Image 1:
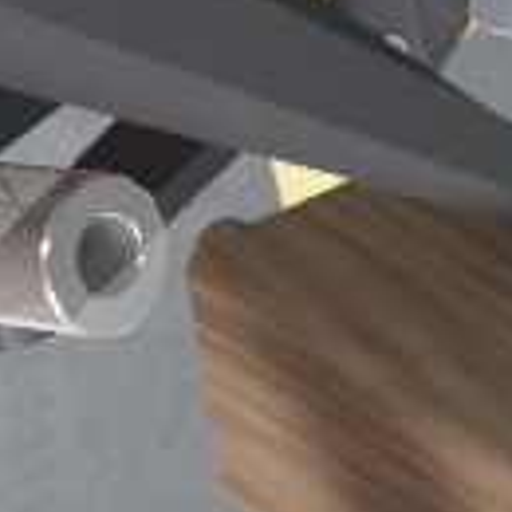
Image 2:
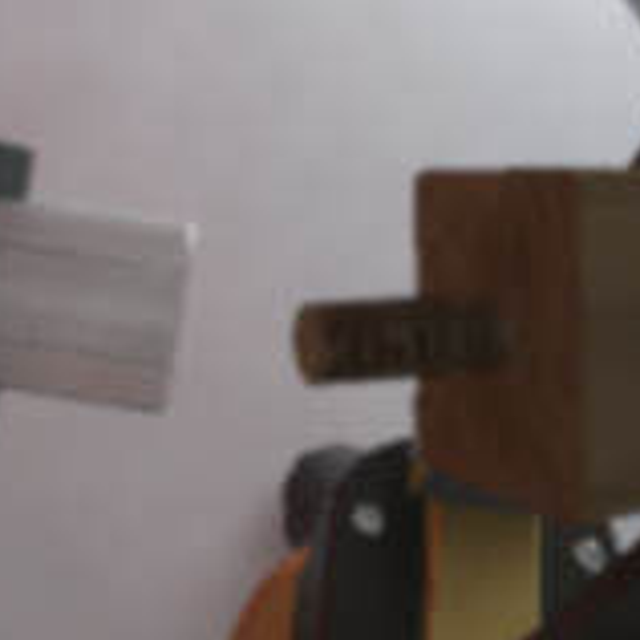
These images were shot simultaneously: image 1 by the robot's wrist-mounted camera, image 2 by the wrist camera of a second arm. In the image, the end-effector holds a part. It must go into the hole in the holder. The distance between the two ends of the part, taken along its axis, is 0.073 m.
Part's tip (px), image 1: (221, 249)
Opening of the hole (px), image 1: (110, 255)
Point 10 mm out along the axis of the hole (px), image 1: (185, 265)
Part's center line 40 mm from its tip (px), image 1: (486, 415)
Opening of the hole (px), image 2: (180, 319)
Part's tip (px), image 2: (306, 344)
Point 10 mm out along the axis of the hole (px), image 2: (286, 336)
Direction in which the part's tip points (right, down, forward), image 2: [-0.96, 0.04, -0.29]
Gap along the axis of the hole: 0.012 m
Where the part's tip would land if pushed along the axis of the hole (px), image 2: (179, 324)
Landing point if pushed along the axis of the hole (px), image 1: (134, 238)
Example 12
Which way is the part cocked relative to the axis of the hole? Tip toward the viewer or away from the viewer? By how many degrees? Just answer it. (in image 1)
Away, 9°
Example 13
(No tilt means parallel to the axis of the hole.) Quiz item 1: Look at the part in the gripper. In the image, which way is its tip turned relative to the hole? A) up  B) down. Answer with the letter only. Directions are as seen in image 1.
A
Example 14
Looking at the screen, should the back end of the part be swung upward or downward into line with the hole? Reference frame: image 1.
upward
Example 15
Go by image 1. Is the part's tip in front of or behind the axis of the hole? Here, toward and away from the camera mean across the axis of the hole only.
Behind
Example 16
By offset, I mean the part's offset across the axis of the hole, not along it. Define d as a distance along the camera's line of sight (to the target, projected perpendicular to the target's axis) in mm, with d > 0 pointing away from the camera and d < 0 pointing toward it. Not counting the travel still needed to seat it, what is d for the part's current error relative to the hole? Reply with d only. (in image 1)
3
